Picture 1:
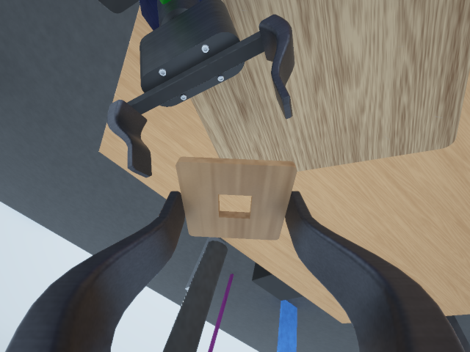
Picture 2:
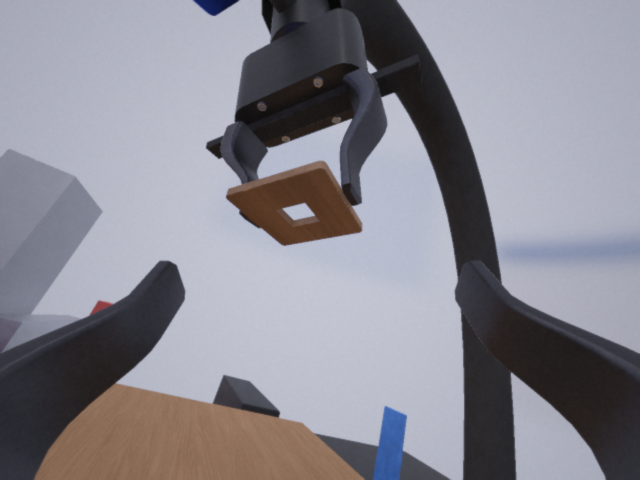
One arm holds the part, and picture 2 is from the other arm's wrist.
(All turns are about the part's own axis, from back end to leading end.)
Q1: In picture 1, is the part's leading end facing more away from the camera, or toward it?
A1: away
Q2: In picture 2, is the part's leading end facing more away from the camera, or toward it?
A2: toward
